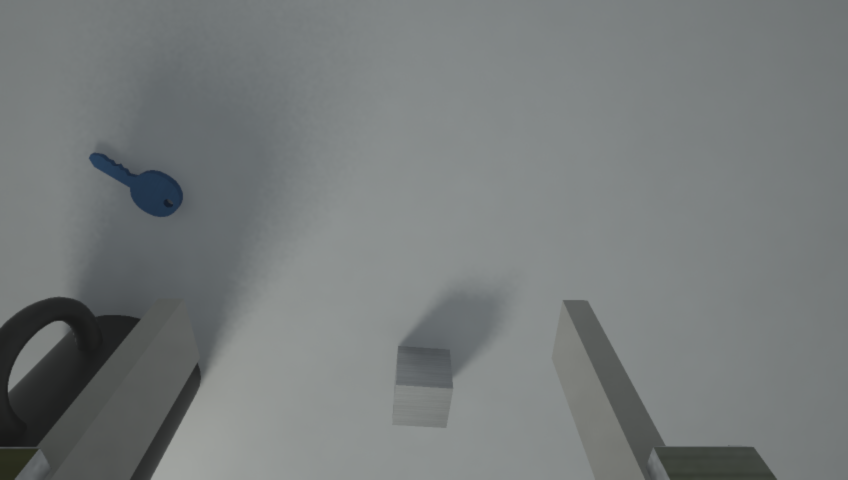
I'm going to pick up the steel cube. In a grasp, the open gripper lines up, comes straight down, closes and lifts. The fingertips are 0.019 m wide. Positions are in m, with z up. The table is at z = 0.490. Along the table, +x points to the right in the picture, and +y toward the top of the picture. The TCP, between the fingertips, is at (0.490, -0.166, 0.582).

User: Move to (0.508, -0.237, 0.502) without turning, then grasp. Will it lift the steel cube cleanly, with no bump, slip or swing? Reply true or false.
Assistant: false

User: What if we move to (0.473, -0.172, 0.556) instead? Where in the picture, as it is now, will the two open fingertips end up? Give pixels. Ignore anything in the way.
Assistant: (179, 289) and (478, 290)

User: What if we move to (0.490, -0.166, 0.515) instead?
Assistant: (265, 215) and (511, 217)
